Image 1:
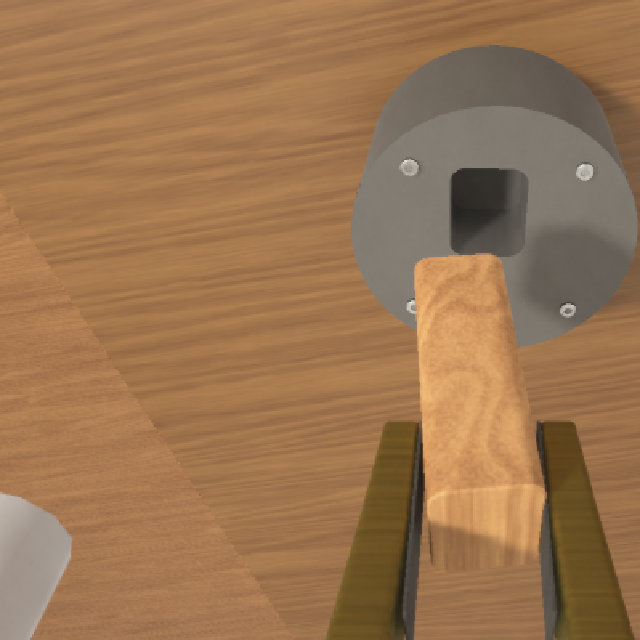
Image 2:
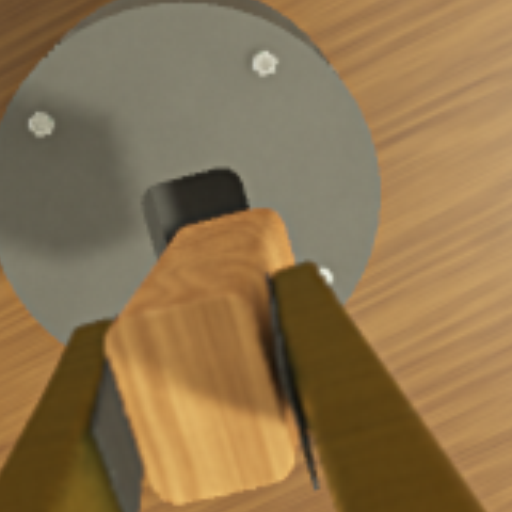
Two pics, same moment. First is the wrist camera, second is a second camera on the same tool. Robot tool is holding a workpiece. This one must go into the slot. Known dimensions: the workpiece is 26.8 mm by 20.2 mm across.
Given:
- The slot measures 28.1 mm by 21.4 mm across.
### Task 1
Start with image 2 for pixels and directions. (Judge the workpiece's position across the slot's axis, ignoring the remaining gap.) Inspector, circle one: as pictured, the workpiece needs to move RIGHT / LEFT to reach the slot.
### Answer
Left
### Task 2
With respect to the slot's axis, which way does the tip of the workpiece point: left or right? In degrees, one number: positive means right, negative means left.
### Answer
7
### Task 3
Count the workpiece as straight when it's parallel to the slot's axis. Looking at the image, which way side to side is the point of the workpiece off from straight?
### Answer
Right
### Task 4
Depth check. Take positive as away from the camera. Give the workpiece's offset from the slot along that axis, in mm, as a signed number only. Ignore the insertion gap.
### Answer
-1.8
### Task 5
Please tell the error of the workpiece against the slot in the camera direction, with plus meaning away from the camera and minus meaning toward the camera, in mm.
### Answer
-1.8 mm
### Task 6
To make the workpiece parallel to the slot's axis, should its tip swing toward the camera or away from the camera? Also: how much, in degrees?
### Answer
Toward, 4°
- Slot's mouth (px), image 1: x=488, y=214
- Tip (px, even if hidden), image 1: x=459, y=298
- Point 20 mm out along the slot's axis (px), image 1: x=488, y=253
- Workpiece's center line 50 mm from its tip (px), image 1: x=480, y=478
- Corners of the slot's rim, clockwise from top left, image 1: x=449, y=167, x=529, y=169, x=523, y=256, x=449, y=255
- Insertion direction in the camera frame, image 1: [0.00, -0.60, 0.80]
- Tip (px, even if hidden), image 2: x=243, y=288
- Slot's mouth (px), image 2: x=204, y=239
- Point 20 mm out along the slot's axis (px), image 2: x=204, y=268
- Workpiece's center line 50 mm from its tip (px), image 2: x=209, y=376
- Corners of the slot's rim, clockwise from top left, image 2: x=136, y=189, x=237, y=162, x=271, y=288, x=173, y=314
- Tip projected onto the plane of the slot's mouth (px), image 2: x=237, y=229
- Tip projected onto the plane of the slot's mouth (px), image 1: x=462, y=214
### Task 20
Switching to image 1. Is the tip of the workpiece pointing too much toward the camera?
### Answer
Yes
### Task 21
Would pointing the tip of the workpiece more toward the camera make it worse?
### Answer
Yes
